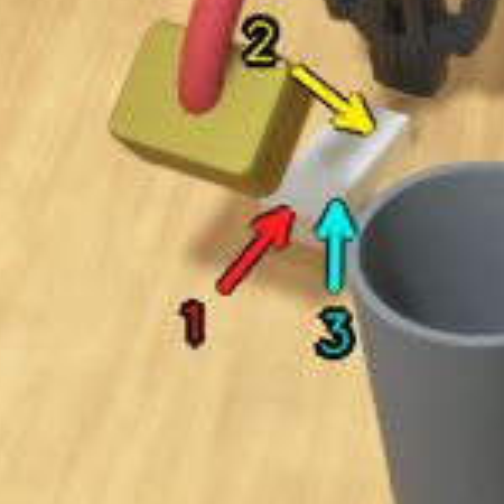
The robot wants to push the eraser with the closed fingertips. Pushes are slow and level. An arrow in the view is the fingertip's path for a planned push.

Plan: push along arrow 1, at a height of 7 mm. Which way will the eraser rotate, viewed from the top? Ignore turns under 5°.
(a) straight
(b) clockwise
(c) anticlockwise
a
